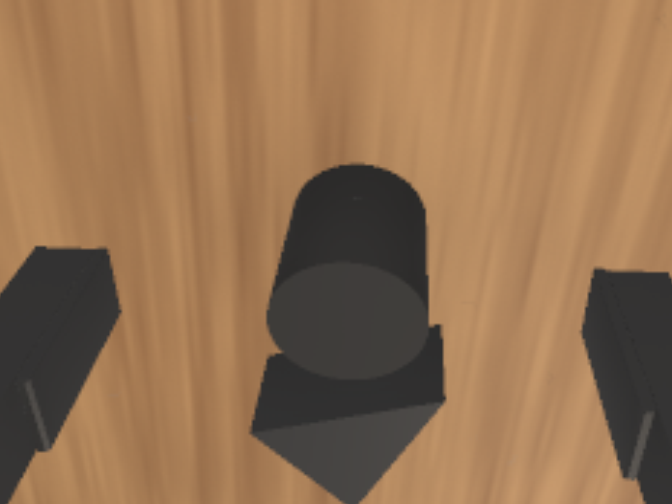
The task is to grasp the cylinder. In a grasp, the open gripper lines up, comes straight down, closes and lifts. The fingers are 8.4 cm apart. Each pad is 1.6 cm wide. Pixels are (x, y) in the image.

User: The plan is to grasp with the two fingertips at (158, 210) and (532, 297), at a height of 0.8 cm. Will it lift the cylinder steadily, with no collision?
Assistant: Yes
